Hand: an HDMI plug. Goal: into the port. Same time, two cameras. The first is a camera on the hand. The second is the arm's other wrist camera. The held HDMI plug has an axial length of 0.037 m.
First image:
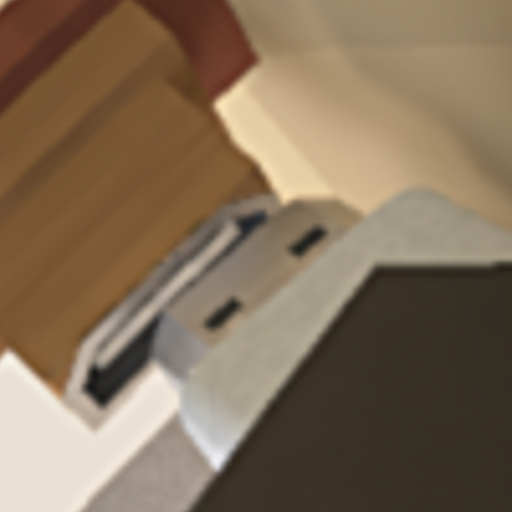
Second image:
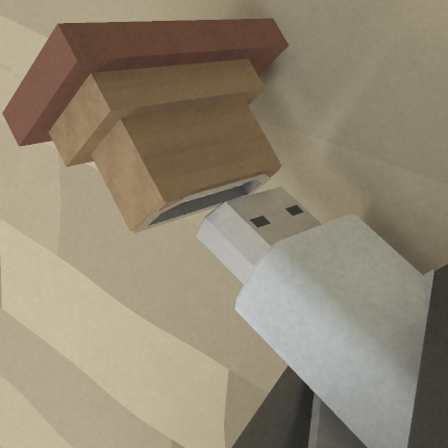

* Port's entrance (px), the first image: x=175, y=302
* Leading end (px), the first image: x=244, y=278
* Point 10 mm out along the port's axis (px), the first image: x=286, y=409
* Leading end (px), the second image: x=245, y=206
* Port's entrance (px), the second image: x=212, y=198
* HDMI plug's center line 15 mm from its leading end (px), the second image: x=334, y=292
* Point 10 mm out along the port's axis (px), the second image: x=253, y=275
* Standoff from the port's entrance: 2 mm
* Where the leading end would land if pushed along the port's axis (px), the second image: x=237, y=191
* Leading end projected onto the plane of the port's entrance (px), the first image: x=220, y=256
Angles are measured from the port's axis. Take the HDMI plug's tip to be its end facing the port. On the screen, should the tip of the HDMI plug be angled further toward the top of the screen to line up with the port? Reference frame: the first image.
Yes
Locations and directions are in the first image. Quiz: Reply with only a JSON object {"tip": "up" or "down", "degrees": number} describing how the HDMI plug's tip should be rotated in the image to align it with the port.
{"tip": "up", "degrees": 4}
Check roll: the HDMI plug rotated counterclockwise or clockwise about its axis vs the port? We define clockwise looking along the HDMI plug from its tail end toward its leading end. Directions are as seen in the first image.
Clockwise
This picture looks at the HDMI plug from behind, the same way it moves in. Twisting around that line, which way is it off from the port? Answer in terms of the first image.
Clockwise.
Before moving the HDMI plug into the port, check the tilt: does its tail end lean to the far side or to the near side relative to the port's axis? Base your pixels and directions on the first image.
Near side
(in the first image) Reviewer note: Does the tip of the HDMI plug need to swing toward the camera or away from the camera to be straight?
The tip needs to swing 21° toward the camera.
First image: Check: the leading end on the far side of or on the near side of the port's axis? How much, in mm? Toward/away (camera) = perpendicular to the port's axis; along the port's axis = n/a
0 mm
